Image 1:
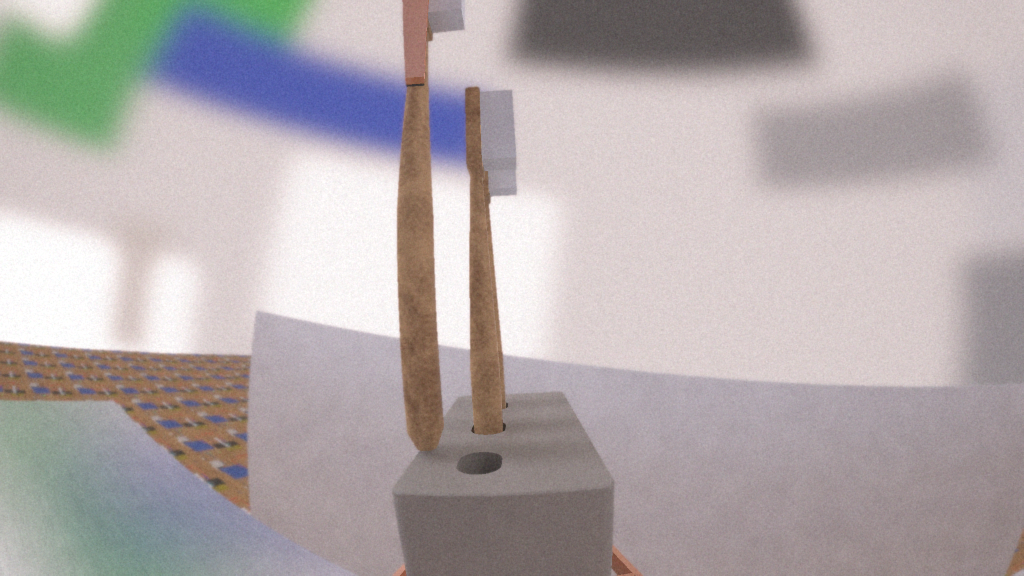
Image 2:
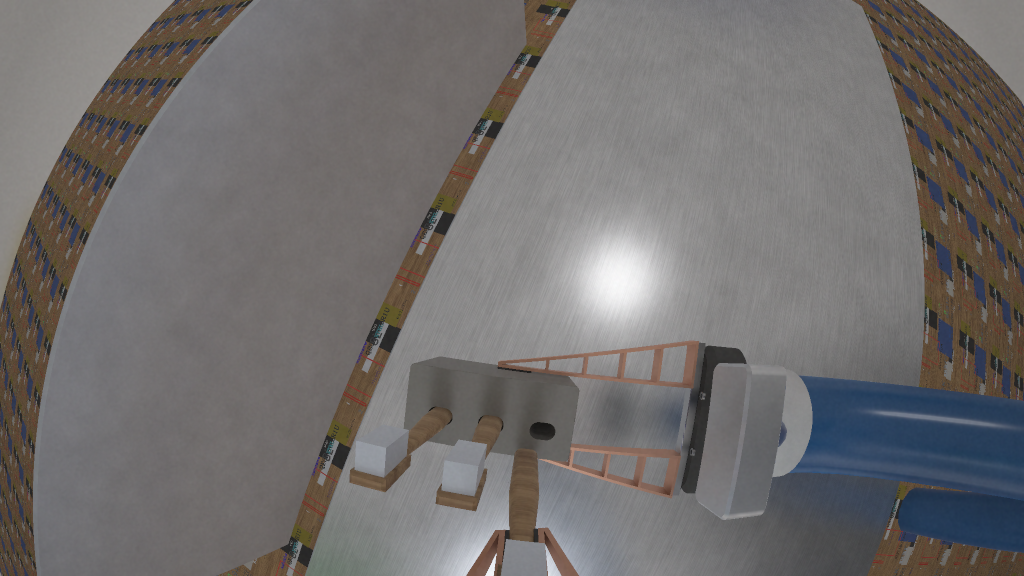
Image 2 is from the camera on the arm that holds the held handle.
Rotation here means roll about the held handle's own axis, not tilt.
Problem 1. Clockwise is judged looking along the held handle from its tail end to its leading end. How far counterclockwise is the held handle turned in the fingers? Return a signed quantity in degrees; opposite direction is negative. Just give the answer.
-11
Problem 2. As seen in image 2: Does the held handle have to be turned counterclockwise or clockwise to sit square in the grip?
counterclockwise
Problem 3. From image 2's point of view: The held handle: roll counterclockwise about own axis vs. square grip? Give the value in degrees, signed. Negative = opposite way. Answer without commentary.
-11
